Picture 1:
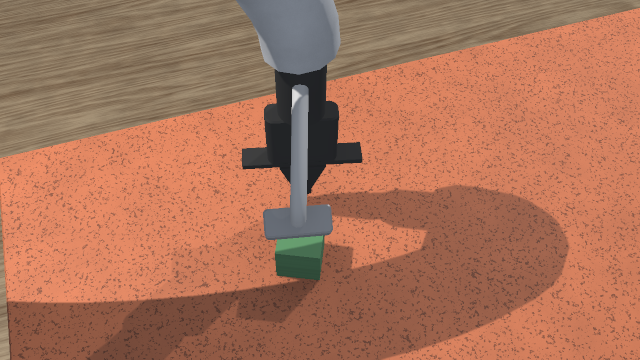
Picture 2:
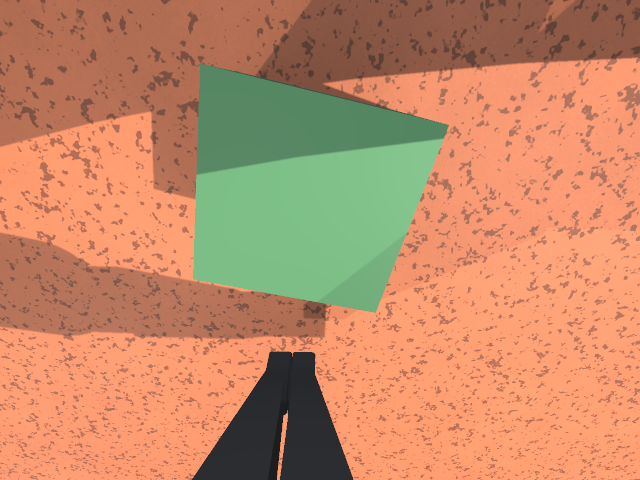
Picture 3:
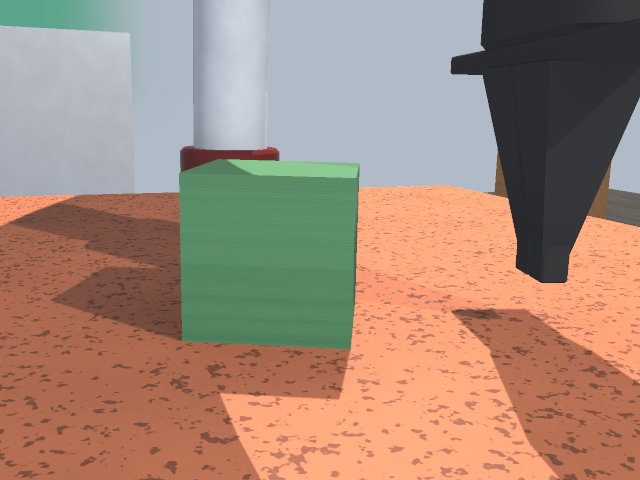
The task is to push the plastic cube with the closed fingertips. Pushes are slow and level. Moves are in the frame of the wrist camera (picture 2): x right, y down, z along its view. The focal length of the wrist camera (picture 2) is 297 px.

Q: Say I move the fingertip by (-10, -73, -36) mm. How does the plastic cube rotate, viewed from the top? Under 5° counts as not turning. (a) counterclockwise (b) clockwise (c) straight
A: b

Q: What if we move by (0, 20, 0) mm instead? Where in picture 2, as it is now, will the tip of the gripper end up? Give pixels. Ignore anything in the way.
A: (292, 406)

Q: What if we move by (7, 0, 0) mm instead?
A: (310, 358)
